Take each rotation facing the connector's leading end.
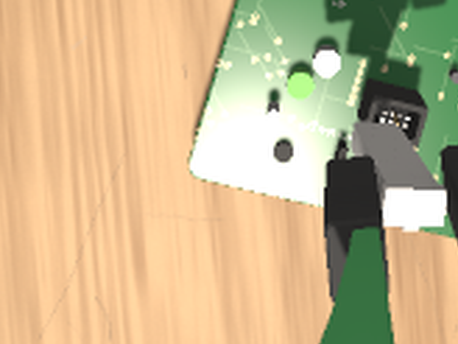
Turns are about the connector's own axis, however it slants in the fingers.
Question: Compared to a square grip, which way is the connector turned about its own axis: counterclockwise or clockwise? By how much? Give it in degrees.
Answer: Counterclockwise, 13.5°
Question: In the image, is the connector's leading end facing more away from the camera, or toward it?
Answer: Away
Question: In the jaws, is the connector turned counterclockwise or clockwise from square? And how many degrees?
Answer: Counterclockwise, 13.5°
